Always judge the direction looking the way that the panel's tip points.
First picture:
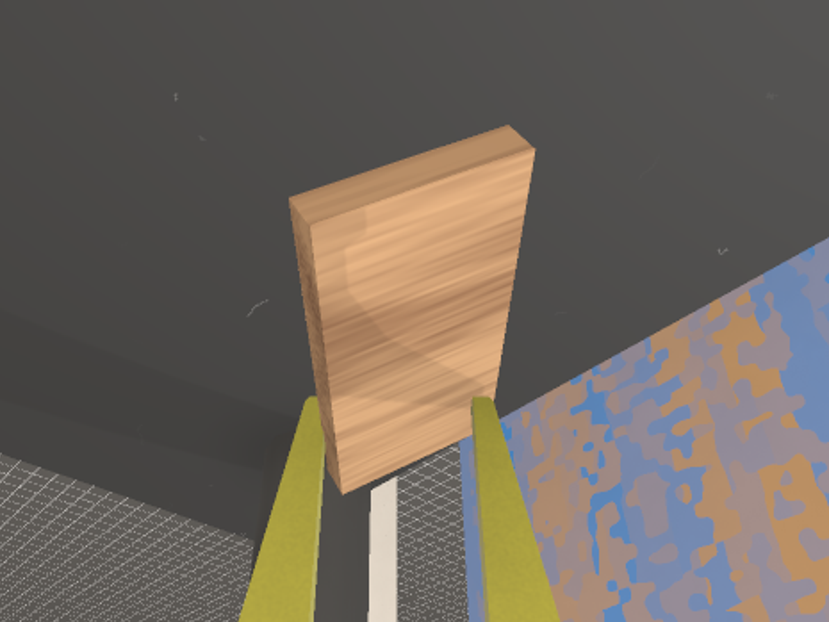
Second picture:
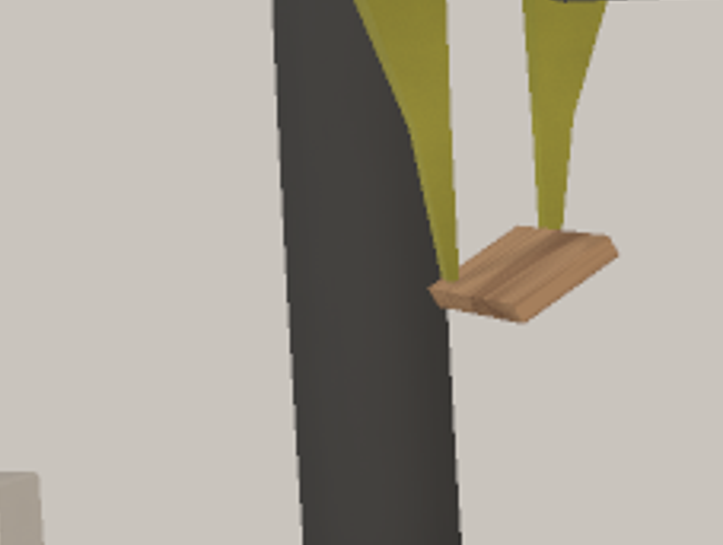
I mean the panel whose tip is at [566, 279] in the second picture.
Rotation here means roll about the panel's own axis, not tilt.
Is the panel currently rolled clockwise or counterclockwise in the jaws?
Clockwise
